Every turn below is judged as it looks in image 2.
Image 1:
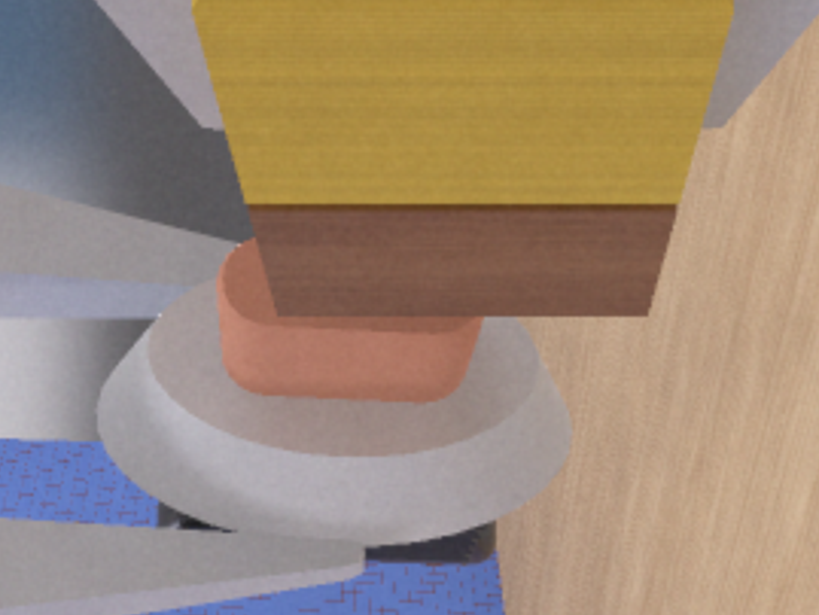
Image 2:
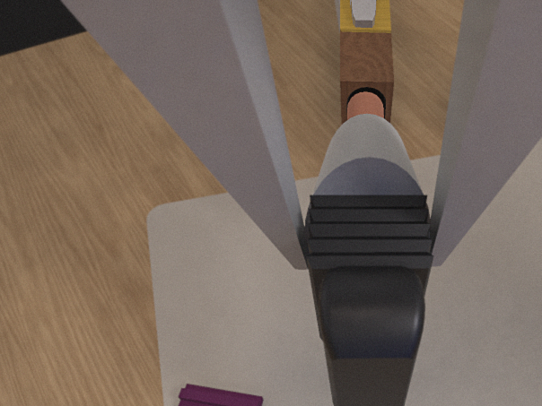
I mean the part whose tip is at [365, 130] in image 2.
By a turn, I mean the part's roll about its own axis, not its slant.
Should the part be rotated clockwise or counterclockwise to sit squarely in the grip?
Counterclockwise
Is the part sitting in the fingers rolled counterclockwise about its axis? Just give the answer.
No
